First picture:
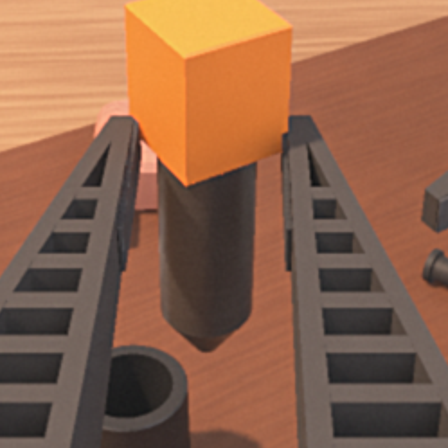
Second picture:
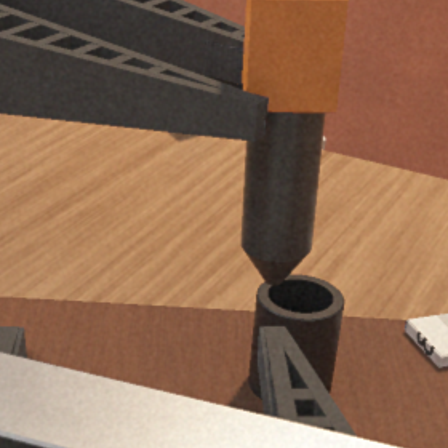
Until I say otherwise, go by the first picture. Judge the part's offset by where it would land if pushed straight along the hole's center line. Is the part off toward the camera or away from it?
toward
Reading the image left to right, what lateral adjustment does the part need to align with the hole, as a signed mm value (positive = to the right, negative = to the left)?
-17.5 mm
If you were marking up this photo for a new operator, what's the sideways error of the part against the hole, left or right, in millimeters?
Right, 17.5 mm
